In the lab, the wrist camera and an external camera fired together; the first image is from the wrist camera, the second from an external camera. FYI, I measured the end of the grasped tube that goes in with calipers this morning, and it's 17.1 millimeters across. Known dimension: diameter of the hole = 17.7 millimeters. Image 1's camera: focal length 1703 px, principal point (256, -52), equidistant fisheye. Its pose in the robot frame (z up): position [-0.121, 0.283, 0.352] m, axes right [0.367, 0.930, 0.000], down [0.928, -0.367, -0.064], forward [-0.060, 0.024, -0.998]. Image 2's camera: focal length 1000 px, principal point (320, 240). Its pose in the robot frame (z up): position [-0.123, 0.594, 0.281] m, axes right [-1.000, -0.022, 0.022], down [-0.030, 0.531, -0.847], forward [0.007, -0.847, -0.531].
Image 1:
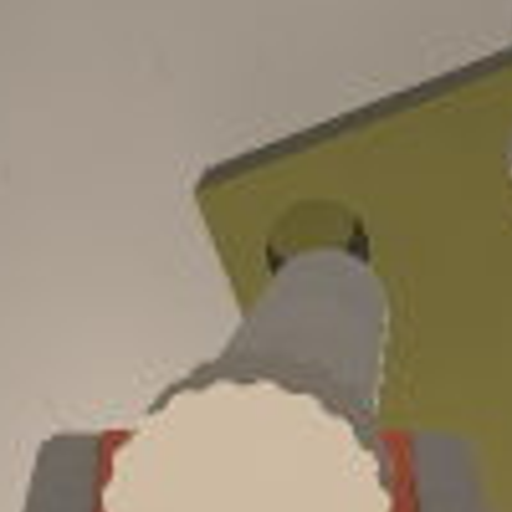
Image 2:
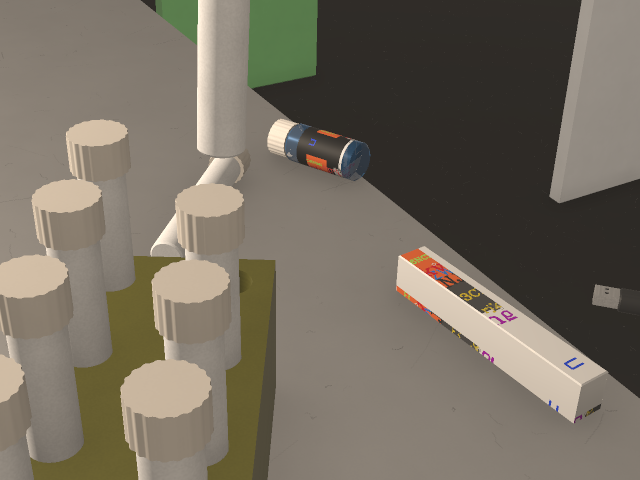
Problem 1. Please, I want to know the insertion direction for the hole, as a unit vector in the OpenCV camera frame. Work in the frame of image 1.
[0.00, 0.06, 1.00]

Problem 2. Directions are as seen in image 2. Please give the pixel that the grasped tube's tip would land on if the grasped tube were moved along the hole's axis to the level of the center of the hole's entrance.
(225, 279)

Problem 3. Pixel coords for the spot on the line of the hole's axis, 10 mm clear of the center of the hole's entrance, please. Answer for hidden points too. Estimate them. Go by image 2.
(228, 259)

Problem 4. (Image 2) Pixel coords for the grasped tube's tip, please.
(221, 149)

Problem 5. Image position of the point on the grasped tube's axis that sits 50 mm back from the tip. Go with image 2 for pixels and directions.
(223, 9)

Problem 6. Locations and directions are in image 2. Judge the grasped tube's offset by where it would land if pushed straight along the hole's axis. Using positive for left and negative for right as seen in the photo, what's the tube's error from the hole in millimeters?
+1.3 mm

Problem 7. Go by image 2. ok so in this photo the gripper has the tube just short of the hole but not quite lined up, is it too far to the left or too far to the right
too far to the left

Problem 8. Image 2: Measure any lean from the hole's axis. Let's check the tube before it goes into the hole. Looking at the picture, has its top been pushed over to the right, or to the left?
Right

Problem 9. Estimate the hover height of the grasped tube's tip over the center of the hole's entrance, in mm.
55.4 mm

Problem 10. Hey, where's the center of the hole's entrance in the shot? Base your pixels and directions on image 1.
(317, 250)

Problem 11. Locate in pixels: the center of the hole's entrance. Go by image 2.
(229, 281)

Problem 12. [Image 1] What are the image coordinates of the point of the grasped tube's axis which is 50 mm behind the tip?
(301, 374)

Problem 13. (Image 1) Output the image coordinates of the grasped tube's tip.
(326, 310)

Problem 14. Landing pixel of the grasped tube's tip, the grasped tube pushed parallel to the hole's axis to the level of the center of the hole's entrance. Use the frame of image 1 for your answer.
(313, 262)

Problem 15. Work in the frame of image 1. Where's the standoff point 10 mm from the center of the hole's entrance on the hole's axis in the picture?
(319, 257)

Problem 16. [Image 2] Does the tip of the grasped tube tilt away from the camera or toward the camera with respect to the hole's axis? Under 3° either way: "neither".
toward

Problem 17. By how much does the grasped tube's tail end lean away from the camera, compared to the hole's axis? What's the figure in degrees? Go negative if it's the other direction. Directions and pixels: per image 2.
+5

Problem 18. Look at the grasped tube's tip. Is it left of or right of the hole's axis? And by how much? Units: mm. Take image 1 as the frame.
left, 0.8 mm

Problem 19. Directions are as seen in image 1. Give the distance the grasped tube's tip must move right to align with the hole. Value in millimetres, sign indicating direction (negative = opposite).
+0.8
